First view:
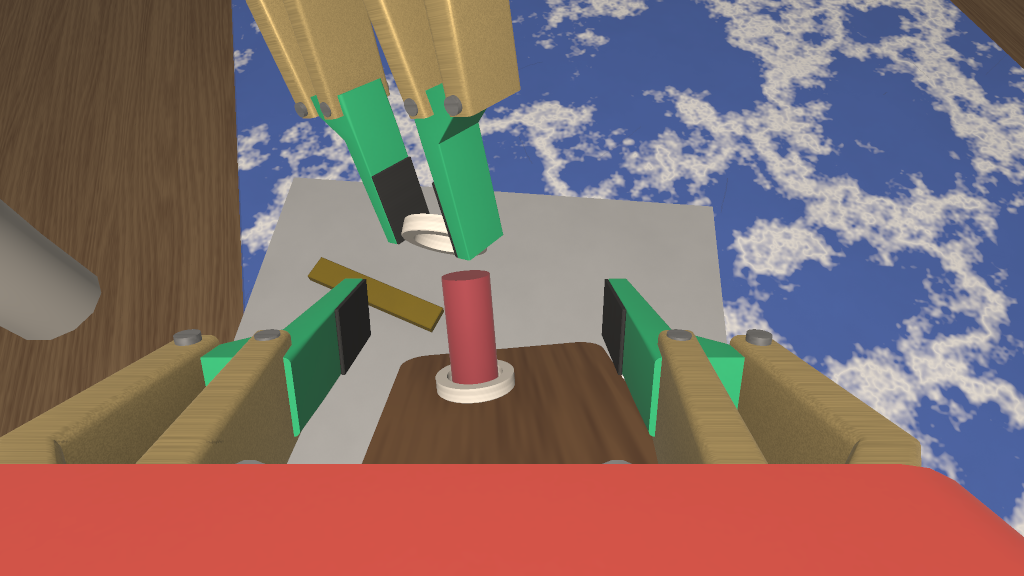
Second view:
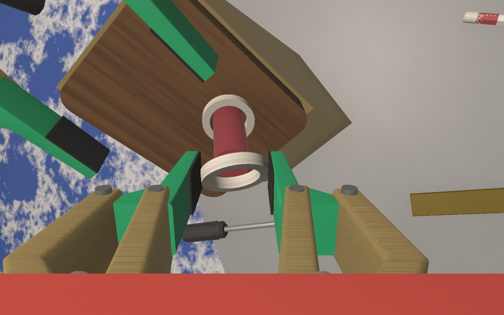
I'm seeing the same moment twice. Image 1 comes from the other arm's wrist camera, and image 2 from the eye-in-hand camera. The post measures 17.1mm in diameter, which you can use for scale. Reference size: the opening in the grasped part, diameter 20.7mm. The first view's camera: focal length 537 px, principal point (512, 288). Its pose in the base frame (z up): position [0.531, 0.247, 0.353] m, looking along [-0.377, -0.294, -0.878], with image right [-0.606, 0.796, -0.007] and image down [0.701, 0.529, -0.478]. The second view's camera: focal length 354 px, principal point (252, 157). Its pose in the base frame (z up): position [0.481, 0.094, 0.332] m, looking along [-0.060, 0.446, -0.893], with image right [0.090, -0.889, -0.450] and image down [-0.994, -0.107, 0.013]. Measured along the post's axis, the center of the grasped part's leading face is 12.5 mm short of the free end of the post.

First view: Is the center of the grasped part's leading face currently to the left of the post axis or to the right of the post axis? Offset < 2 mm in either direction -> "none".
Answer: left

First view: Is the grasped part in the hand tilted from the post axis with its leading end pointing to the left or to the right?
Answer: left

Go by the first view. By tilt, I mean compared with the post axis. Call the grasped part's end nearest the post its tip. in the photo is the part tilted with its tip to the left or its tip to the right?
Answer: left

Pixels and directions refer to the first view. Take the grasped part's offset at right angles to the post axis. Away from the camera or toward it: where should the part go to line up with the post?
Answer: Away from it

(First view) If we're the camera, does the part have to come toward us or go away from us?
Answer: away from us

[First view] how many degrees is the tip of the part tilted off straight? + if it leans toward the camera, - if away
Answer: +22.6°

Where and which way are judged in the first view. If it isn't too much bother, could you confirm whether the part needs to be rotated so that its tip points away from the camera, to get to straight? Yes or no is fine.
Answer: Yes
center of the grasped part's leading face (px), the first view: (444, 243)
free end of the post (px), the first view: (465, 275)
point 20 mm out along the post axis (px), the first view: (460, 218)
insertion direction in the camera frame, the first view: [0.07, 0.97, 0.23]
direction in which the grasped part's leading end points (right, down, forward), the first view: [-0.16, 0.97, -0.18]
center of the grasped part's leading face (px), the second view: (234, 167)
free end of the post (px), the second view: (232, 164)
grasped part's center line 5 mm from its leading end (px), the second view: (235, 178)
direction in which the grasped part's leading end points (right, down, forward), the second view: [-0.18, -0.89, 0.42]
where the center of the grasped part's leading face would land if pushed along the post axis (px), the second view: (232, 150)
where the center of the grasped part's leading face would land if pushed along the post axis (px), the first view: (447, 279)

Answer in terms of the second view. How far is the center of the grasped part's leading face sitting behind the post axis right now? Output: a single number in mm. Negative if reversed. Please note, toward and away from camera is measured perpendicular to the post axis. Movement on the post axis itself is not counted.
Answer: -8

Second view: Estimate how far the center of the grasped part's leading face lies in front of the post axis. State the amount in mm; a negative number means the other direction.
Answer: 8
